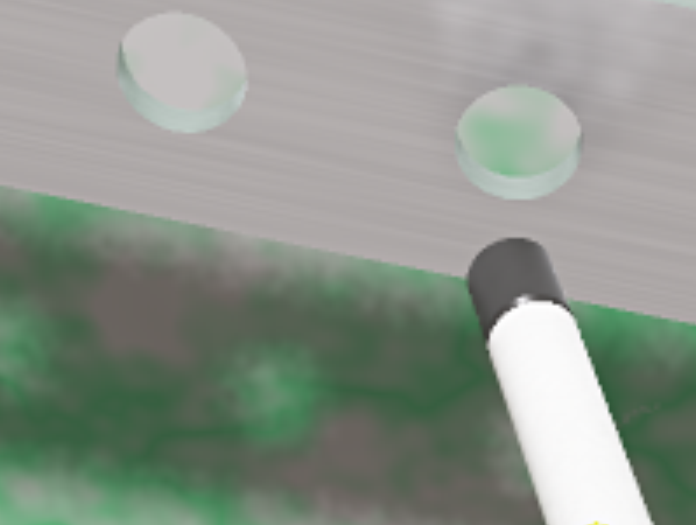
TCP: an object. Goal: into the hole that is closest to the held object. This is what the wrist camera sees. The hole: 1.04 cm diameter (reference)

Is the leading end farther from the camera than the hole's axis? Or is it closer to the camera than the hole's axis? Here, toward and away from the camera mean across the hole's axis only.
farther

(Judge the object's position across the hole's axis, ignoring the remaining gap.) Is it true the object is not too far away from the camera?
No

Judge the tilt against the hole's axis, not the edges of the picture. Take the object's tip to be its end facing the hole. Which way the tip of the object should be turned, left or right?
It should be turned to the right.

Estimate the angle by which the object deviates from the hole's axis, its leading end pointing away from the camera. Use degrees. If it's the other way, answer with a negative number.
0

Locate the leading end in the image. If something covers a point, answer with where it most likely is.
(507, 268)

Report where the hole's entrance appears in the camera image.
(518, 144)

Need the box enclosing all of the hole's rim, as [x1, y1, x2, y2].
[454, 86, 582, 199]

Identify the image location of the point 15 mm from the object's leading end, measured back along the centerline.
(547, 382)

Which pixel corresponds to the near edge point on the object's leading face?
(508, 241)

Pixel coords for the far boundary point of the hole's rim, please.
(516, 200)

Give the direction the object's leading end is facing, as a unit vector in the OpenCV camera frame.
[-0.19, -0.74, 0.65]

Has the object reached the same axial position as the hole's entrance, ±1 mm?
no

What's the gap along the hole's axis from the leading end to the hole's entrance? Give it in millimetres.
8.9 mm

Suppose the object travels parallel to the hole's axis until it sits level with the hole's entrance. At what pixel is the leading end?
(509, 205)
